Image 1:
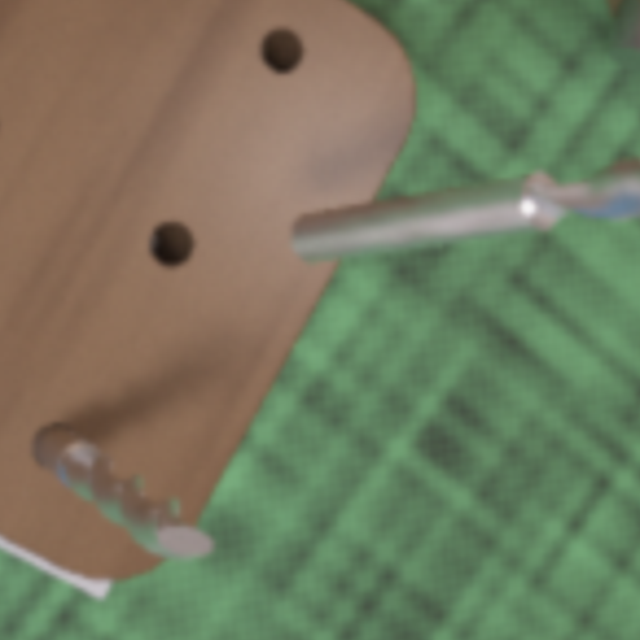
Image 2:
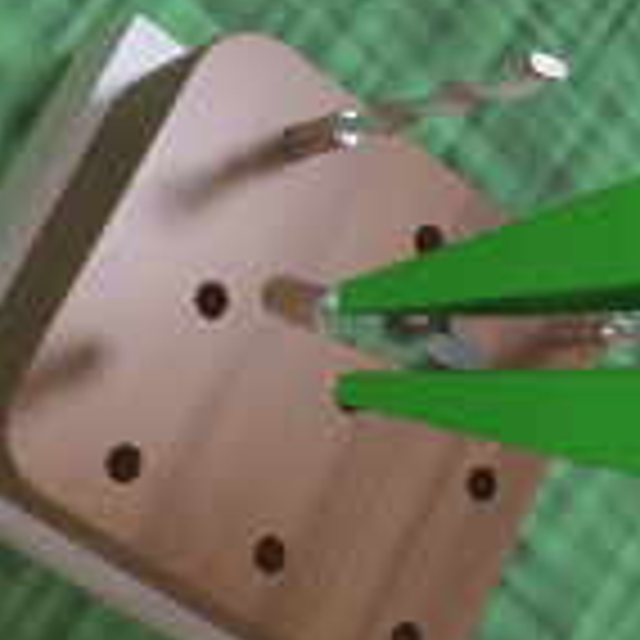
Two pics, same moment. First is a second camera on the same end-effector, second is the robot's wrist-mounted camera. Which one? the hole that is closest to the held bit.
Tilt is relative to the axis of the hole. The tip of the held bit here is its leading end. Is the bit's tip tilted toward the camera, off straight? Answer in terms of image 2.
No.

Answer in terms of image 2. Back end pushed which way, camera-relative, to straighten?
Away from the camera.

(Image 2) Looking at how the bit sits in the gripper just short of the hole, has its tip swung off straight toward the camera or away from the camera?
Its tip has swung 21° away from the camera.

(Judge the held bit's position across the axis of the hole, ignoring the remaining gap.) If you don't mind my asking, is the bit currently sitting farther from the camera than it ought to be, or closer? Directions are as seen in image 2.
closer

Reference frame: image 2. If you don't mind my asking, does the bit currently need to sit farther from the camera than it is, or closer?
farther

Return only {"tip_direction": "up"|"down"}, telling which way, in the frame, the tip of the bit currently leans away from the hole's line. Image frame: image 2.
{"tip_direction": "up"}

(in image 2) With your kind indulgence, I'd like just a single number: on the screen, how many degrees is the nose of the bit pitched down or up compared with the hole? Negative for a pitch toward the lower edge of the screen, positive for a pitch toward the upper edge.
+4°
